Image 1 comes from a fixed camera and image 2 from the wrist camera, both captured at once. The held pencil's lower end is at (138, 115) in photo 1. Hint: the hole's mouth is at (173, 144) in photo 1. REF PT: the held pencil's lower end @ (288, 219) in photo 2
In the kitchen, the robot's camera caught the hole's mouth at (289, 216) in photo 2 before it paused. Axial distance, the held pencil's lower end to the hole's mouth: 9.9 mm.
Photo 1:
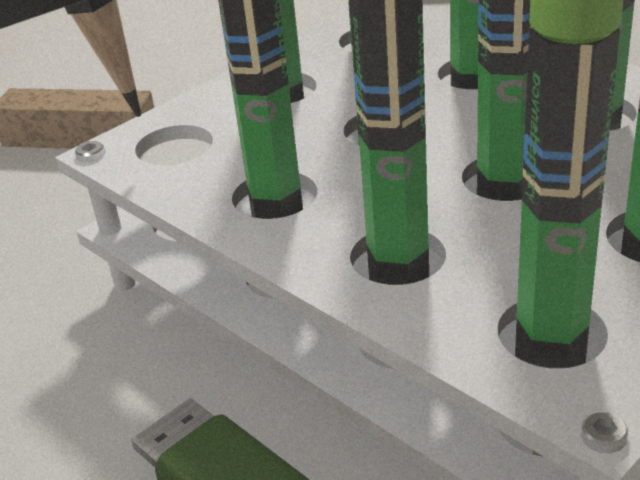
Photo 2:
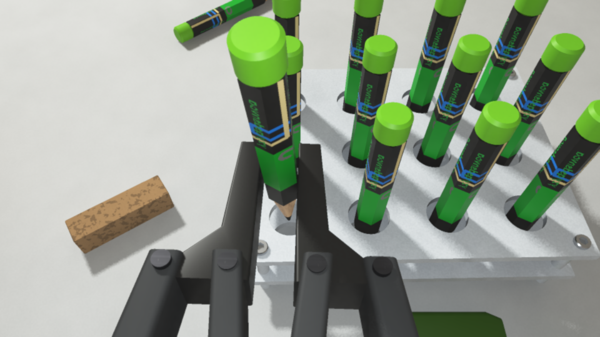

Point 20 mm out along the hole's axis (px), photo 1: (156, 58)
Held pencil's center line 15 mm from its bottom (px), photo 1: (112, 51)
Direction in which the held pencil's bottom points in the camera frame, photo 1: [0.22, 0.74, 0.63]
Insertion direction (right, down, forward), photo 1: [0.08, 0.80, 0.59]
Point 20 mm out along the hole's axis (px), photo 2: (289, 189)
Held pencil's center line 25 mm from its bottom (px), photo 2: (283, 191)
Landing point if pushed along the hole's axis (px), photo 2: (289, 231)
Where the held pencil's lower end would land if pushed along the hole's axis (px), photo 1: (148, 157)

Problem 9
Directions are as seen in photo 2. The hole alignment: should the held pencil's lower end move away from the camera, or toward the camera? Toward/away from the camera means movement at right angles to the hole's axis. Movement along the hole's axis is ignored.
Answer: Away

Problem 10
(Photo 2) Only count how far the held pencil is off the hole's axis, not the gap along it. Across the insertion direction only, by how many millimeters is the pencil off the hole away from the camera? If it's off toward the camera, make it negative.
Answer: -6.7 mm

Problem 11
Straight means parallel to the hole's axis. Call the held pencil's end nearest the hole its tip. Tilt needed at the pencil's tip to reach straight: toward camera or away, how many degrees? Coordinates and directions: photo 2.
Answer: Toward, 8°

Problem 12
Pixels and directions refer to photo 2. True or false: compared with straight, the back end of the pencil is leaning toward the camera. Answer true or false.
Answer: true

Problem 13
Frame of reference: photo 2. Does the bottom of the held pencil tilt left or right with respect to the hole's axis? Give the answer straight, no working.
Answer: Right

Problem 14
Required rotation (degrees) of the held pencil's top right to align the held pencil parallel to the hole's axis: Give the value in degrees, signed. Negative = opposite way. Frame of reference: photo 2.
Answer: +3
